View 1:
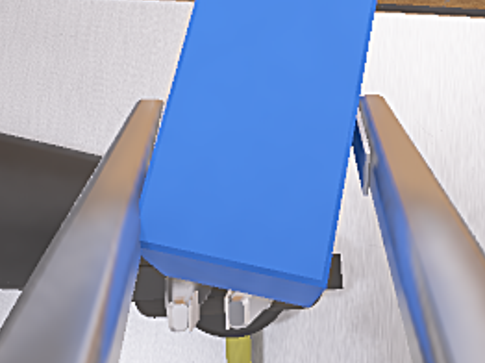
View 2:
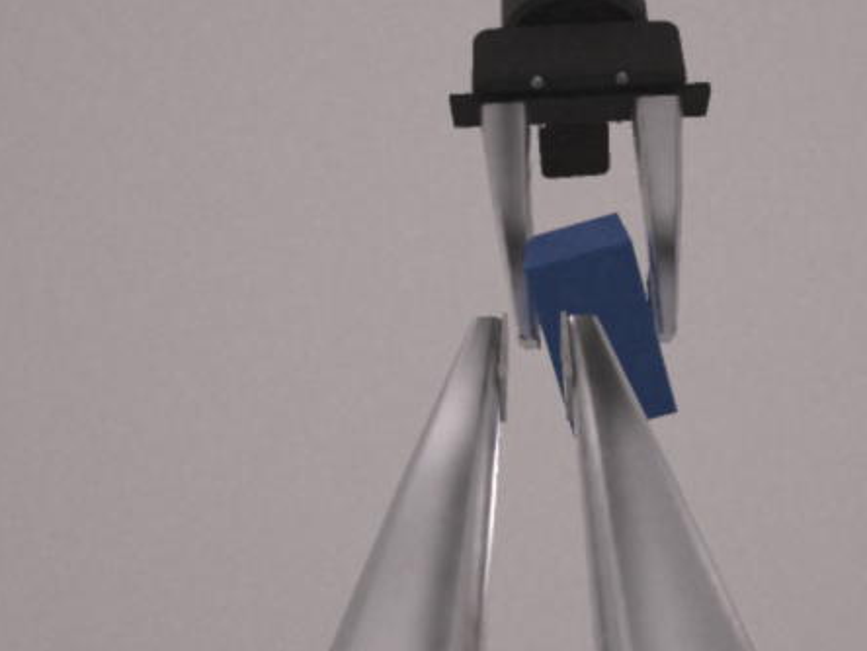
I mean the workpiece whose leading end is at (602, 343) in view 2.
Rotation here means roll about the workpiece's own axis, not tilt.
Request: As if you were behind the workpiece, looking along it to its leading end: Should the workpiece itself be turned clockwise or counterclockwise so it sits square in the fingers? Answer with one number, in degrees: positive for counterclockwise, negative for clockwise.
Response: 13
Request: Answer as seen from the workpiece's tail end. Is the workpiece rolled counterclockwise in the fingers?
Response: no
